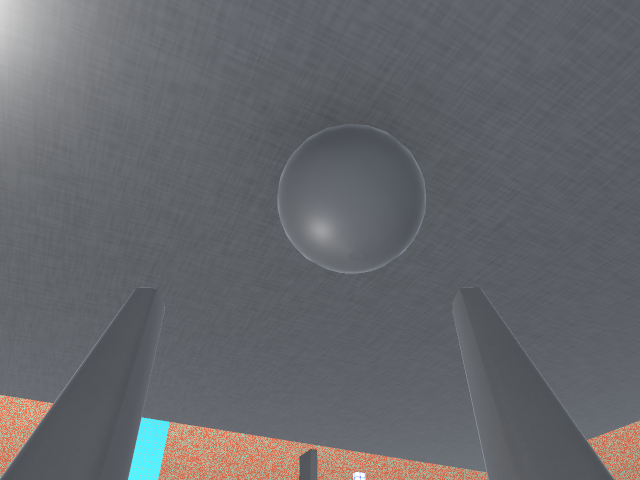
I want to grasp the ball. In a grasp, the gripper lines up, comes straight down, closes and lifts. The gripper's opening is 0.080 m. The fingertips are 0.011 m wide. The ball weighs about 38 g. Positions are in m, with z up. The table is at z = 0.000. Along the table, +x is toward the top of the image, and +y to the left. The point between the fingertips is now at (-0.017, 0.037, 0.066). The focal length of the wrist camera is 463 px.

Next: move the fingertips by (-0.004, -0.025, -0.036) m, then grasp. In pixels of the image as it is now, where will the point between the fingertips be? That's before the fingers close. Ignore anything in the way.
(385, 214)

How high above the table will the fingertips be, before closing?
0.030 m

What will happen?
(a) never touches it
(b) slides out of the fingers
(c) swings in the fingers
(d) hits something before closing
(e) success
e

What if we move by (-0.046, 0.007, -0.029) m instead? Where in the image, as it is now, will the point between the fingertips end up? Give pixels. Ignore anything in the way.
(294, 303)

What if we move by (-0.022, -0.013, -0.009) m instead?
(351, 313)

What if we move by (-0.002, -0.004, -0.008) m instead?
(323, 276)

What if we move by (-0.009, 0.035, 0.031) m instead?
(167, 424)

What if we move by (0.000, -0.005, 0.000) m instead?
(328, 296)

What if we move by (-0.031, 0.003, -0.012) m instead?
(302, 320)

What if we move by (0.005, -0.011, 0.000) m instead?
(349, 285)
